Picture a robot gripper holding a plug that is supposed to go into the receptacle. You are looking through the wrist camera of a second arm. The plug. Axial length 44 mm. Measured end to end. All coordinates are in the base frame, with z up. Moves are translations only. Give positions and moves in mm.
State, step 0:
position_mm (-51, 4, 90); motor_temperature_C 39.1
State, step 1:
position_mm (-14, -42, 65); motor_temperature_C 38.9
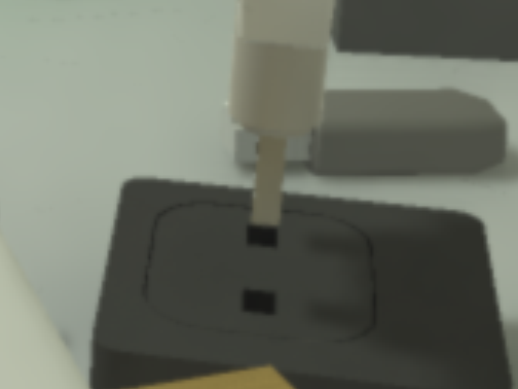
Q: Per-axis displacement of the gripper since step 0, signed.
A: (37, -46, -25)
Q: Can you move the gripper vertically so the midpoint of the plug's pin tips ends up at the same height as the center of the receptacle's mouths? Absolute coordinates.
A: (-14, -42, 51)
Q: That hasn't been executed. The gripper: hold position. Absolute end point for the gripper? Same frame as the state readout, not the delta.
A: (-14, -42, 65)
